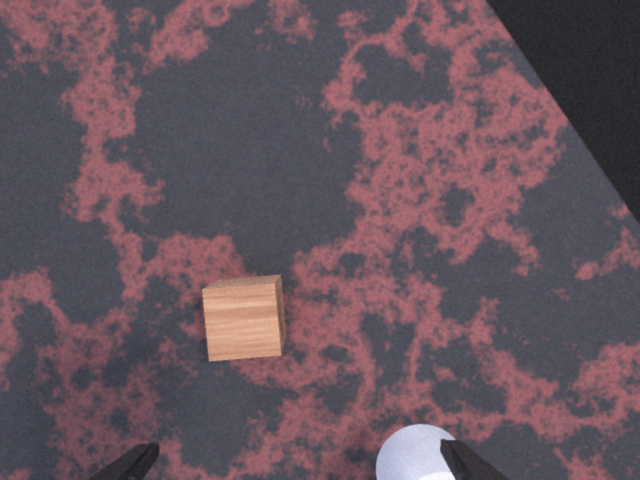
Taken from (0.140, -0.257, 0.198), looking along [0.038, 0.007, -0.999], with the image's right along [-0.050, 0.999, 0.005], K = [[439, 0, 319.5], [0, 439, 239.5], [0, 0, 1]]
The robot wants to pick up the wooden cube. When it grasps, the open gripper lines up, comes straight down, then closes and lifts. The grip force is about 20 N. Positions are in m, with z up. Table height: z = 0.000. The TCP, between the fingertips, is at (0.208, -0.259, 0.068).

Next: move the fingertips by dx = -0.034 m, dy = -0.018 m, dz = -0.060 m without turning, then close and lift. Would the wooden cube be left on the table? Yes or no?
No
